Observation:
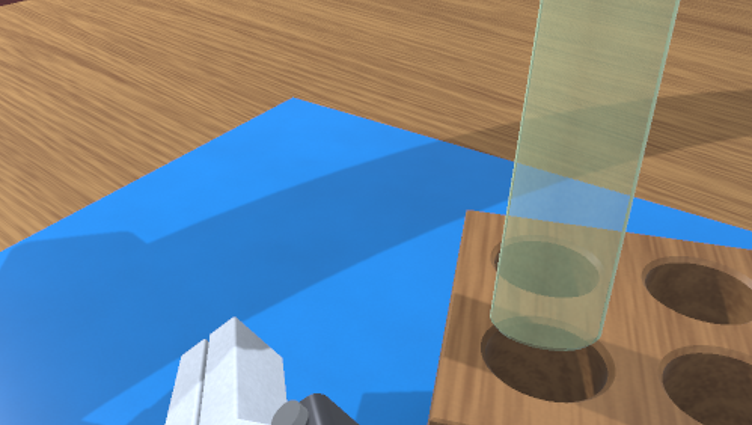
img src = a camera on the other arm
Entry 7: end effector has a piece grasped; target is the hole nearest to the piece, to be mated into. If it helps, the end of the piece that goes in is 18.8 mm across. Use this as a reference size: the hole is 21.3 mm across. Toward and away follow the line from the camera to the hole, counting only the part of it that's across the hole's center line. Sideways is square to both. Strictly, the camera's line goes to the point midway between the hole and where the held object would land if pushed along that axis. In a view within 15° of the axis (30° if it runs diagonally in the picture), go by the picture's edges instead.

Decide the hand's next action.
Swing the piece's back end 4.4° right and 11.9° to the near side, pivoting on its lower end. Shift the piece 0.0019 m right and 0.0014 m to the near side. Then guide it straight in.

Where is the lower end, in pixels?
(543, 328)

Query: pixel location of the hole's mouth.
(546, 356)

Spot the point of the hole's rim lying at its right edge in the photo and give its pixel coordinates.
(609, 374)

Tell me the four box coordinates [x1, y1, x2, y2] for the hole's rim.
[486, 319, 609, 398]

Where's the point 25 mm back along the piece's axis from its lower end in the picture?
(570, 192)

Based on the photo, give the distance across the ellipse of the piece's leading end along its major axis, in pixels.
101

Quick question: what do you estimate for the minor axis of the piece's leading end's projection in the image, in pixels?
40

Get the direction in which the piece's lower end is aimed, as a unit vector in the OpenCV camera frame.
[-0.02, 0.91, 0.42]

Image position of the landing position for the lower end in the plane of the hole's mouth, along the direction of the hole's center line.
(537, 348)

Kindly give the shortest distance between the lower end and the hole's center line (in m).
0.0023
